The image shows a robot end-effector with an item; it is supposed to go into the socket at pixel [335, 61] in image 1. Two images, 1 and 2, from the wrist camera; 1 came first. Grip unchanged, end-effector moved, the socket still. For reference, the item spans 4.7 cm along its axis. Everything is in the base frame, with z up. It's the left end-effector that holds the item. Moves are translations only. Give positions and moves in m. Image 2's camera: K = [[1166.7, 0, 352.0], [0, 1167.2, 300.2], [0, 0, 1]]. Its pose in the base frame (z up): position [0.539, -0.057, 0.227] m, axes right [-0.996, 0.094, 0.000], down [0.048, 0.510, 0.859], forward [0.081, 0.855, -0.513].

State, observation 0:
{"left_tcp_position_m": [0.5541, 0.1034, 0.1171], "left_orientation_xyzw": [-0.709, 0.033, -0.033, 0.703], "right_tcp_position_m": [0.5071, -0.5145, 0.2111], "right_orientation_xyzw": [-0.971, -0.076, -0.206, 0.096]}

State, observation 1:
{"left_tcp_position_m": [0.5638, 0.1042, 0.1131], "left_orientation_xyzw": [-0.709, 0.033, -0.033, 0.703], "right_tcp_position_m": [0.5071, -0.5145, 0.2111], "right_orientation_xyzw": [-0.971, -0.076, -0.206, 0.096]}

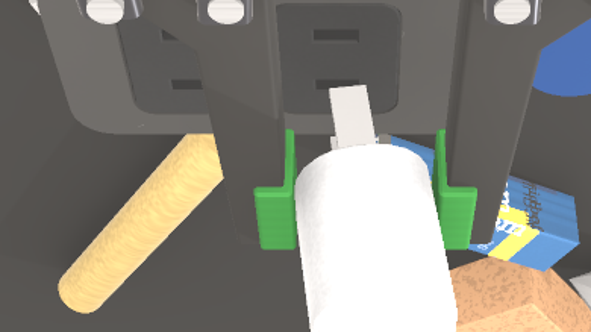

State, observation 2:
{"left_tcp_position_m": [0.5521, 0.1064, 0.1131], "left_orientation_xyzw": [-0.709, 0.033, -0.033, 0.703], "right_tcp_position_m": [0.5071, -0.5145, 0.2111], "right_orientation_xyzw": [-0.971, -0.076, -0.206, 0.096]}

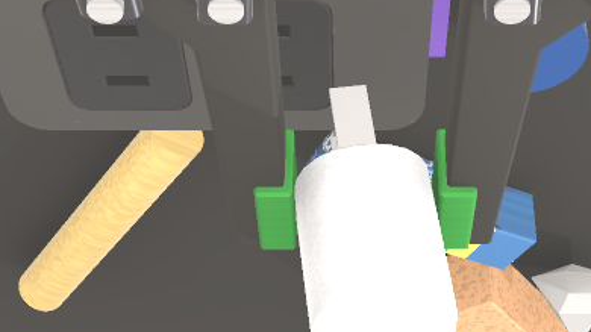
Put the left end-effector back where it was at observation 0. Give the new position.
[0.5541, 0.1034, 0.1171]
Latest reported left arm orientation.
[-0.709, 0.033, -0.033, 0.703]
